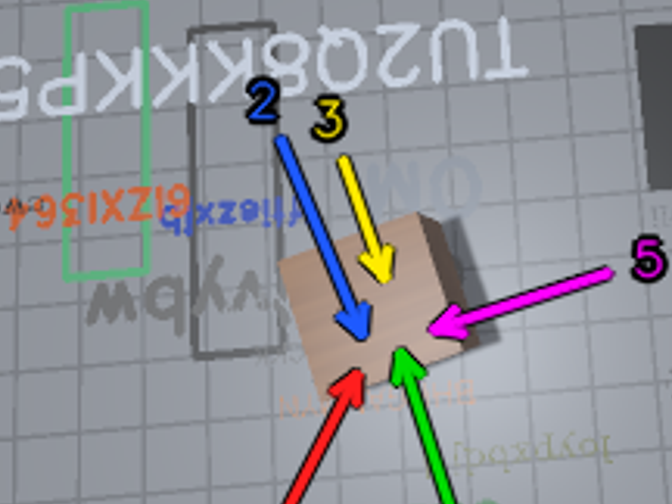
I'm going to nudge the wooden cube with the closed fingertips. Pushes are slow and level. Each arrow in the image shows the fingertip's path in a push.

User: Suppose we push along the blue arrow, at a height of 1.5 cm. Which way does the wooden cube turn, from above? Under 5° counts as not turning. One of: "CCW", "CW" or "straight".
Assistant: CCW
